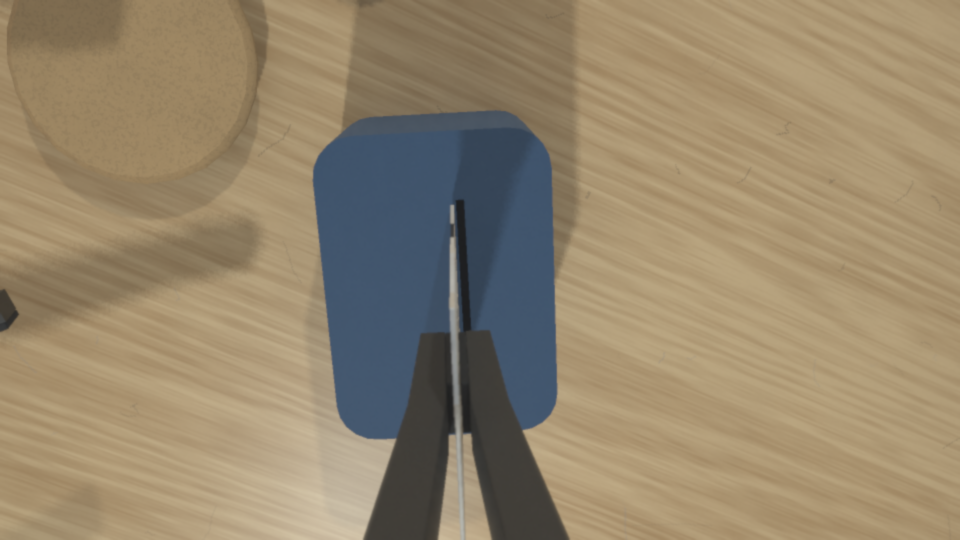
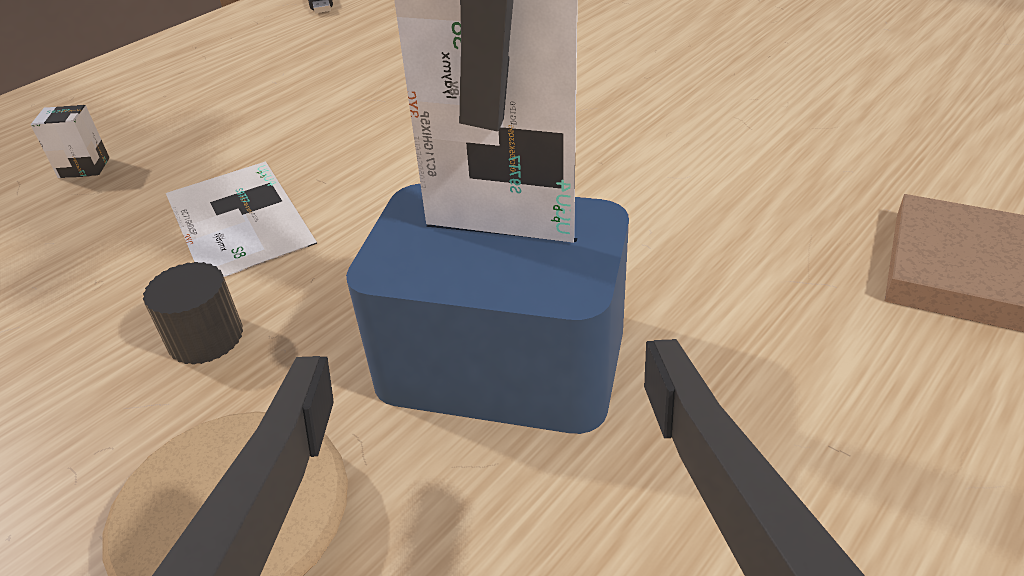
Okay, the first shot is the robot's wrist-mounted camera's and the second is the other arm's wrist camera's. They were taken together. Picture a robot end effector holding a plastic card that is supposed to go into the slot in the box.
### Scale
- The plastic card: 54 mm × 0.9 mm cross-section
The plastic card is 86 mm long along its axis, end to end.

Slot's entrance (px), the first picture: (465, 294)
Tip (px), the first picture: (456, 297)
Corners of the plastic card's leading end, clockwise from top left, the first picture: (450, 209), (454, 209), (461, 380), (458, 380)
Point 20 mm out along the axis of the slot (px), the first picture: (466, 317)
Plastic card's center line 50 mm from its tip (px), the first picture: (457, 368)
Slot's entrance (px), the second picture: (500, 232)
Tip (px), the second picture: (498, 232)
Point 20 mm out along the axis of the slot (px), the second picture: (496, 185)
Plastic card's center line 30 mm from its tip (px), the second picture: (494, 160)
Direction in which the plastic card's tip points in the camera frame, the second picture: [0.04, 0.74, 0.67]
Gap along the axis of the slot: 1.8 mm
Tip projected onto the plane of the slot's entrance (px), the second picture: (499, 236)
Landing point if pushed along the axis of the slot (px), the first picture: (456, 295)

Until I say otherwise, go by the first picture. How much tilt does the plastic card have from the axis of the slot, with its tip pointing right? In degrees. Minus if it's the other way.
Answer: 0

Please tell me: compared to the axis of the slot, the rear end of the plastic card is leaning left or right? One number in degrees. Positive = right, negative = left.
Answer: 0

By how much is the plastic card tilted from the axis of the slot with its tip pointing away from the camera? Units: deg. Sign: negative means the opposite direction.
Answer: -1

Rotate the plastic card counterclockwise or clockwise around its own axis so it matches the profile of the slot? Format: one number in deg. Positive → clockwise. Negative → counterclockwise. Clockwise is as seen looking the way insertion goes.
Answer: -1

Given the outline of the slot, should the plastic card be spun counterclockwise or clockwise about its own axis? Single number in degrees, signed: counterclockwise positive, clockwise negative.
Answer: 1

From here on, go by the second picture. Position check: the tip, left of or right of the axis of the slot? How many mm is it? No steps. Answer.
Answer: Left, 0.6 mm
